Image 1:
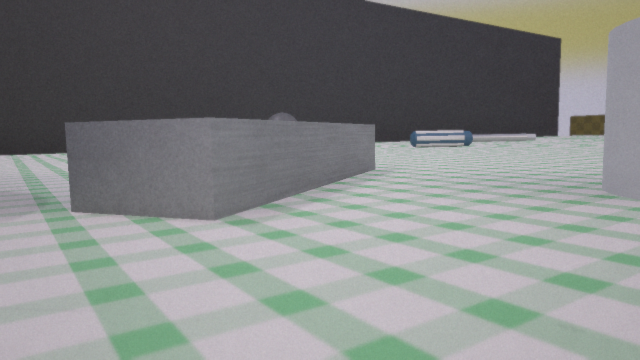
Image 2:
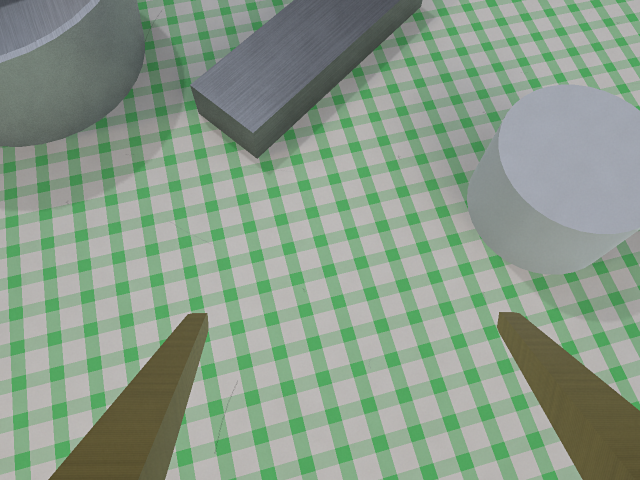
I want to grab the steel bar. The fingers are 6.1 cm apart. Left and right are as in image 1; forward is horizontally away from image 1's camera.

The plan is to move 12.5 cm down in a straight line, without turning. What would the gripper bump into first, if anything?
The table
